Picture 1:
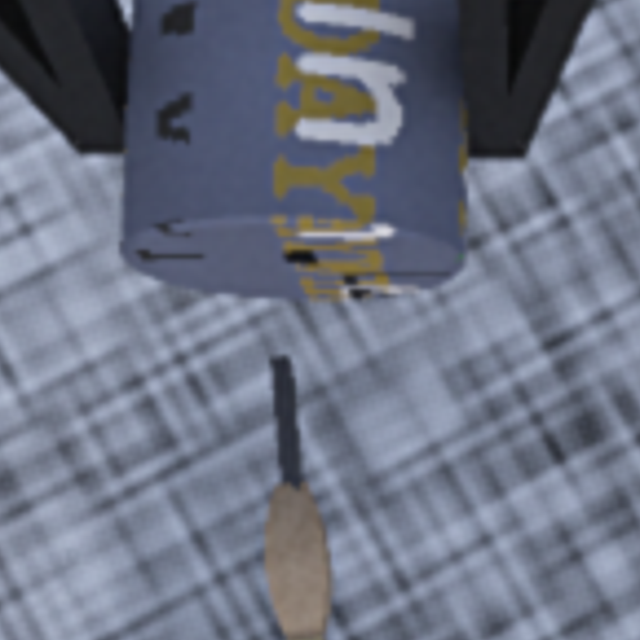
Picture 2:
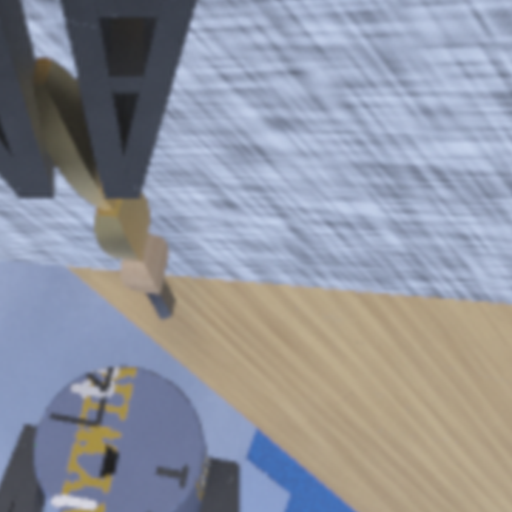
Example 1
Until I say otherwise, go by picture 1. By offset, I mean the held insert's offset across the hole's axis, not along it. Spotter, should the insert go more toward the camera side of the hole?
Yes
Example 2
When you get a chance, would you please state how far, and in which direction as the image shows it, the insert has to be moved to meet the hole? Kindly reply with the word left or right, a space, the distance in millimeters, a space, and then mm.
right 1.2 mm
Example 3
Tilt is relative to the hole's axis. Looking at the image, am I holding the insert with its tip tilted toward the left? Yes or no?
Yes
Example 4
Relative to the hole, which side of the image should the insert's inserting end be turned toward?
Right
